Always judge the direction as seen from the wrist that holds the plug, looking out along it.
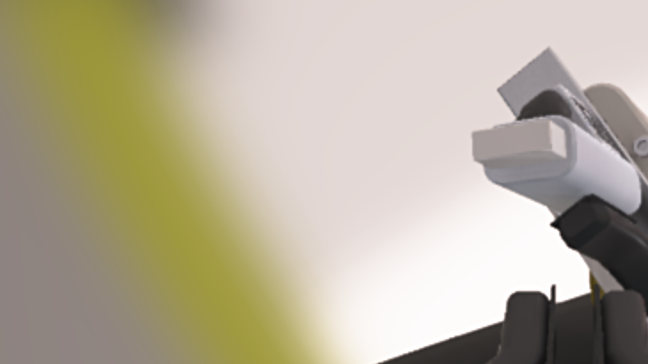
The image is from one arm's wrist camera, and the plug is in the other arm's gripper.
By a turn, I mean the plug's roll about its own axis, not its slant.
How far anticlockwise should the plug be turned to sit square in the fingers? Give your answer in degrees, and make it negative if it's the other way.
-32
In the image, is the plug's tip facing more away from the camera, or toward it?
toward
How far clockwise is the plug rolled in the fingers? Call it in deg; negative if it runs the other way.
-32
